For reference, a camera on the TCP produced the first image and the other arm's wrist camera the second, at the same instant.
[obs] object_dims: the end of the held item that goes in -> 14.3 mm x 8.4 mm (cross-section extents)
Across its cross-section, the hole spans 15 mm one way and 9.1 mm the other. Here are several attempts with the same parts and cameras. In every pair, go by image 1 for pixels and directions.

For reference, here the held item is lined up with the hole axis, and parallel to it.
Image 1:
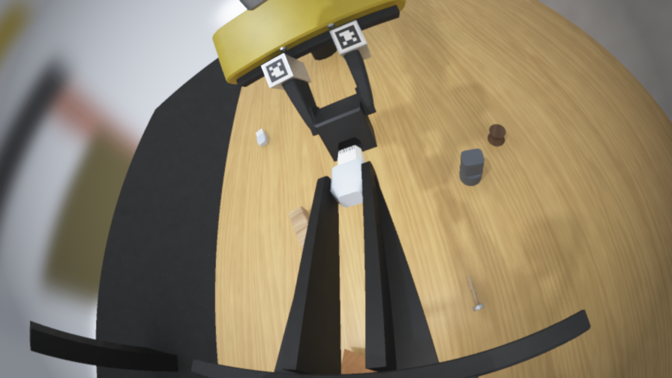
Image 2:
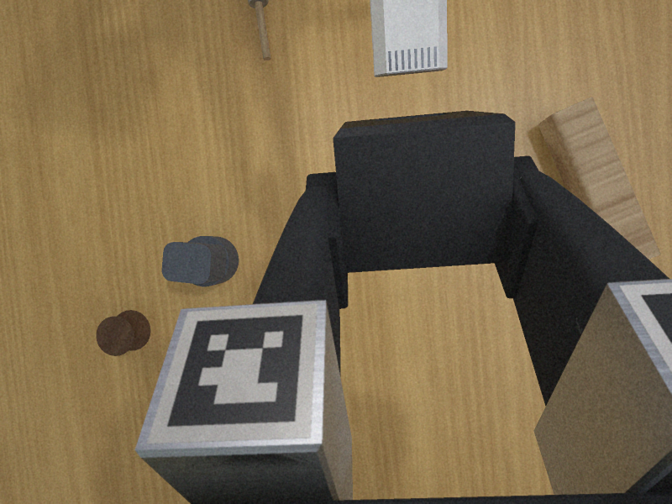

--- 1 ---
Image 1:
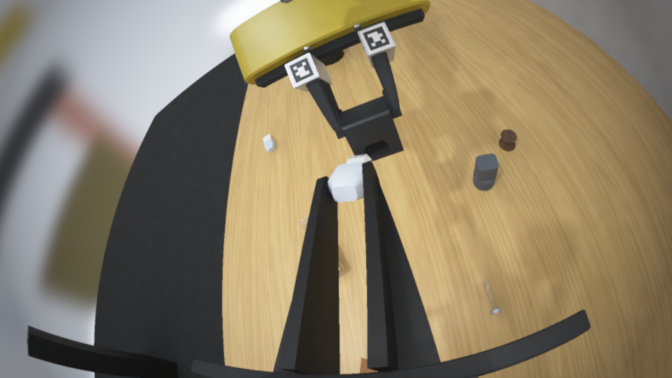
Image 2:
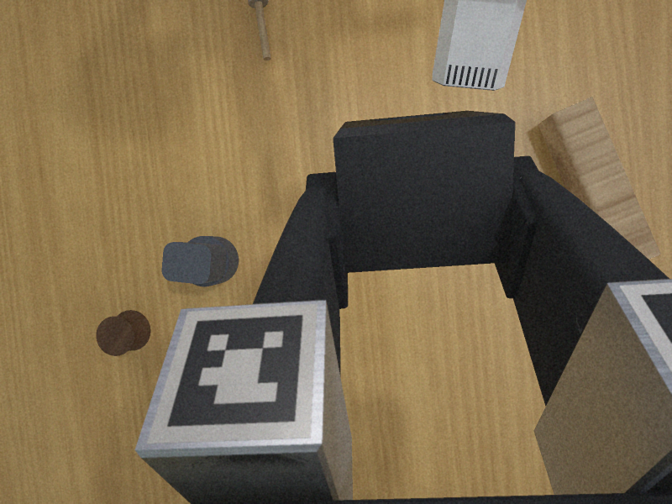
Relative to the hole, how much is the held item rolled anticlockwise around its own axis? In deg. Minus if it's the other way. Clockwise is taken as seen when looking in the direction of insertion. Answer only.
-7.7
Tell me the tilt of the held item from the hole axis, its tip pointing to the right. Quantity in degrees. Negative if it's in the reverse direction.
+11.8
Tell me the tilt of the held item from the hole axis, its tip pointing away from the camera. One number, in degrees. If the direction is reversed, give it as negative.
+13.2
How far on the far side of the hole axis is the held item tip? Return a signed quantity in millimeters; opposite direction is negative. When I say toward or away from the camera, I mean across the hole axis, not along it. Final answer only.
+3
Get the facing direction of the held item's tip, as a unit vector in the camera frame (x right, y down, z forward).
[0.27, -0.47, 0.84]

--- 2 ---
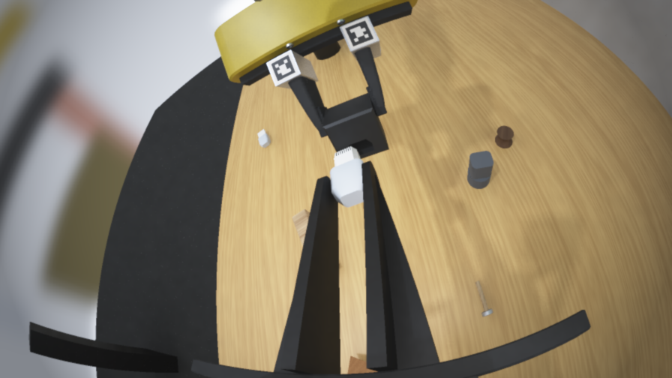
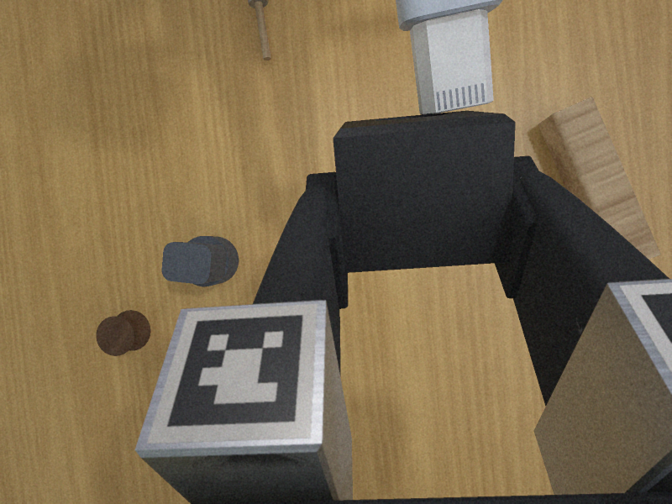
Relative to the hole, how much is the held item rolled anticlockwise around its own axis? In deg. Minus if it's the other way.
0.0
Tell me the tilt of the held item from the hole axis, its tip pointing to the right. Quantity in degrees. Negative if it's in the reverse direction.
-5.2
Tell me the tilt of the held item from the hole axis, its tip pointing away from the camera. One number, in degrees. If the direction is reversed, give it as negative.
+1.8
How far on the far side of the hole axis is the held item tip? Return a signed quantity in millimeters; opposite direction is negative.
+4
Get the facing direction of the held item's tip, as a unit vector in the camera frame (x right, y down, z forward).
[-0.06, -0.63, 0.78]

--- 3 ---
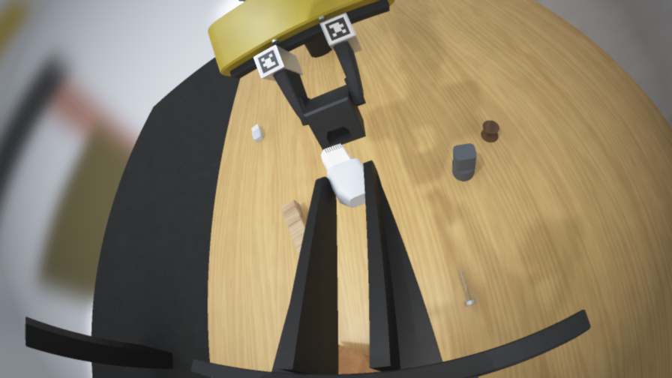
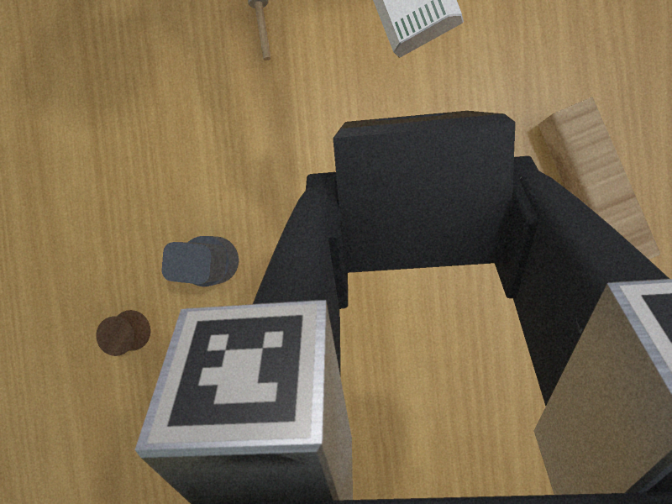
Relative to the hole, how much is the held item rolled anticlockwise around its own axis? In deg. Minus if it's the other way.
-14.9
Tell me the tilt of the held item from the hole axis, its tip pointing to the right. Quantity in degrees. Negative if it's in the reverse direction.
-22.5
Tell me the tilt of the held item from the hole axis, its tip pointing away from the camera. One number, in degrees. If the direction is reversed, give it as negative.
-4.7
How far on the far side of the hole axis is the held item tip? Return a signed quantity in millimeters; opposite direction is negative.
+3
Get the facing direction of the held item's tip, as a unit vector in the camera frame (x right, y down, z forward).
[-0.36, -0.68, 0.64]

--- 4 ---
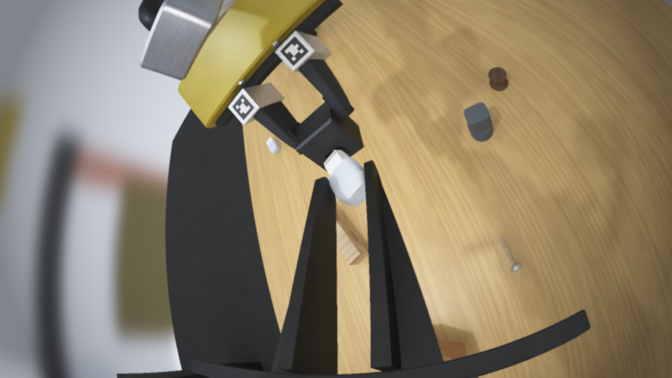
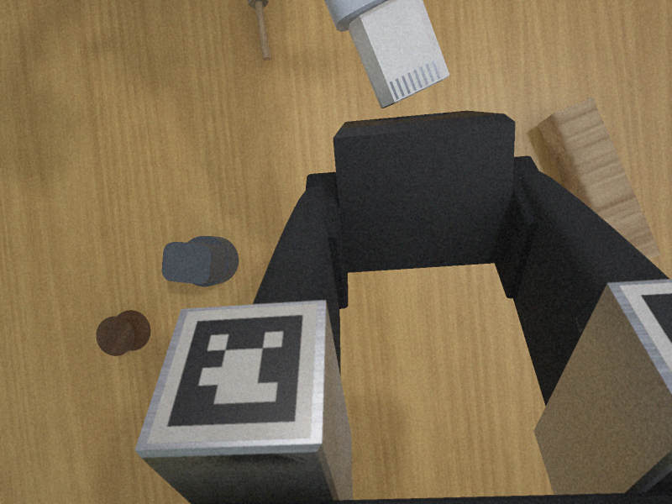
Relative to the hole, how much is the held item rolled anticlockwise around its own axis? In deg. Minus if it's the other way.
+2.8
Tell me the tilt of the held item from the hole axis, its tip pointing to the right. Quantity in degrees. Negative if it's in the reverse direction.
-15.8
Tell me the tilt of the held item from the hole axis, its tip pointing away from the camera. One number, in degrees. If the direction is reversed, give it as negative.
+12.6
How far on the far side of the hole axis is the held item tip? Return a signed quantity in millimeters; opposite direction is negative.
-1
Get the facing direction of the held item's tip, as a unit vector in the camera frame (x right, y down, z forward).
[-0.32, -0.52, 0.80]

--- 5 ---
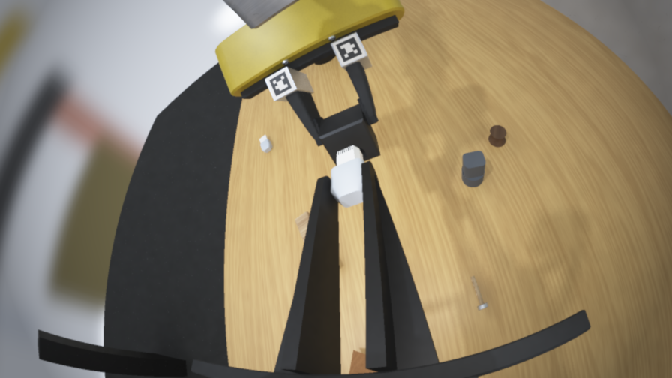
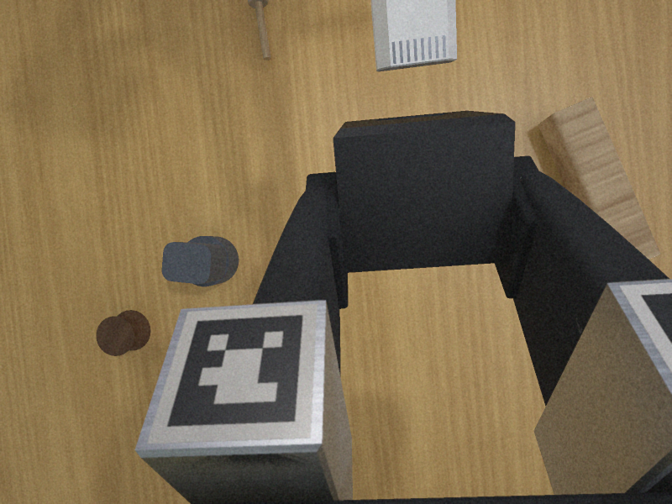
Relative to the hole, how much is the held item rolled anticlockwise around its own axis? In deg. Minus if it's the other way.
+0.5
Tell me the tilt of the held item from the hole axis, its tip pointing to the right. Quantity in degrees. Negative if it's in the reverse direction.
-1.4
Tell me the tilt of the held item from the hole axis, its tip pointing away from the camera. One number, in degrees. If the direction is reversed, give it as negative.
+0.5
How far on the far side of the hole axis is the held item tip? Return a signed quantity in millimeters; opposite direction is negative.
-8
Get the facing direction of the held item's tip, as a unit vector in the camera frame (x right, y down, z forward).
[-0.01, -0.65, 0.76]
